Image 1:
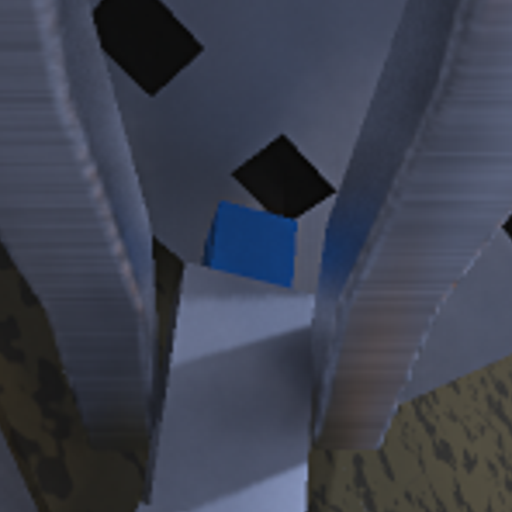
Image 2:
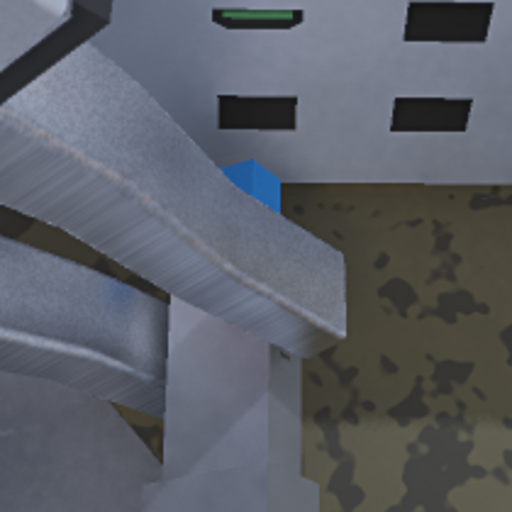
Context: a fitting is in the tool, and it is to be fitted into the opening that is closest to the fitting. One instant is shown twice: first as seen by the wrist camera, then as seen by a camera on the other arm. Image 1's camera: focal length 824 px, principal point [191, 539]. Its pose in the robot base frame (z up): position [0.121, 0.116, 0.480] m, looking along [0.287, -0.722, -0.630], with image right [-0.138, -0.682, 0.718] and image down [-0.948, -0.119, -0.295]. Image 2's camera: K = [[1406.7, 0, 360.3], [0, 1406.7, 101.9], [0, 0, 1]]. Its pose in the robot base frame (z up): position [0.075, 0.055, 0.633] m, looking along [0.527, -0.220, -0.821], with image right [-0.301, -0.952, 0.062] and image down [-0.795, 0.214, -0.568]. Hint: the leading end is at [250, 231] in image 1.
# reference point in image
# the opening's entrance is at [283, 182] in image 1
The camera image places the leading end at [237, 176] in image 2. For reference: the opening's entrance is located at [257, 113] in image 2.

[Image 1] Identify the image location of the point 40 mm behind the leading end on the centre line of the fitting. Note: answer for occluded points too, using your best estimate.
[226, 451]
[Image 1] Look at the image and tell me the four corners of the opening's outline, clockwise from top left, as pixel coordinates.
[229, 174], [283, 133], [336, 191], [284, 227]
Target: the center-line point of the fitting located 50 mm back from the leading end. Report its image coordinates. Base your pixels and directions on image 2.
[231, 457]
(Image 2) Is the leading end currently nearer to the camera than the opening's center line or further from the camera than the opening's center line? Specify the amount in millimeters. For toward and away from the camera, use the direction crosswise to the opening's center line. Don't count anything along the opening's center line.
Further, 4.0 mm
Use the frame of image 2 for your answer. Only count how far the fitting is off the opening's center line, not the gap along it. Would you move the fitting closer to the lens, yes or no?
Yes
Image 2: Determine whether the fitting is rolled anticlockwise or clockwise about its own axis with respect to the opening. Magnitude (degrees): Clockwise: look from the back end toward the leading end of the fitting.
Anticlockwise, 33°
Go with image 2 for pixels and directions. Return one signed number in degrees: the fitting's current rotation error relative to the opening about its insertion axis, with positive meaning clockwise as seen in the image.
-33
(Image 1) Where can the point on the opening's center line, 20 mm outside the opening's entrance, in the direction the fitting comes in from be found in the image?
[283, 273]
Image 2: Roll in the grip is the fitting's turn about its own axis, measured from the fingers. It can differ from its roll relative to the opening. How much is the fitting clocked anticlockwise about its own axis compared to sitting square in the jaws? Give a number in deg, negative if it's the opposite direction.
-14
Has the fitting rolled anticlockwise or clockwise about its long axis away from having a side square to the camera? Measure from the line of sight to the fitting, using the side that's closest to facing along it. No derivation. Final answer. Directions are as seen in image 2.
Anticlockwise
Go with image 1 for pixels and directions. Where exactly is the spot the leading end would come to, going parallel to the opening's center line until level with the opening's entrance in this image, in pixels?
[251, 183]
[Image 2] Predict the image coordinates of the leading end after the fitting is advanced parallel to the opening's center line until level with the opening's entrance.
[239, 125]
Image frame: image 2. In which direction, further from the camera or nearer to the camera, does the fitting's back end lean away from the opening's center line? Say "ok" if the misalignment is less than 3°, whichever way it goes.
Further
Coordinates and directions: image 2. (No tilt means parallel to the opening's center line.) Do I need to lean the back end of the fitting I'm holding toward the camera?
Yes.
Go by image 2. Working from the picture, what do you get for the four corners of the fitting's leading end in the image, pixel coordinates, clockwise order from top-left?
[196, 175], [252, 158], [278, 178], [223, 193]
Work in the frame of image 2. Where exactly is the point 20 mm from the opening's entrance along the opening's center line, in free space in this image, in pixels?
[255, 210]
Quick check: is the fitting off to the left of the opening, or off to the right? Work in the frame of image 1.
It's off to the left.
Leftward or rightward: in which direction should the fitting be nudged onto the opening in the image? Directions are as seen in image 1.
Rightward
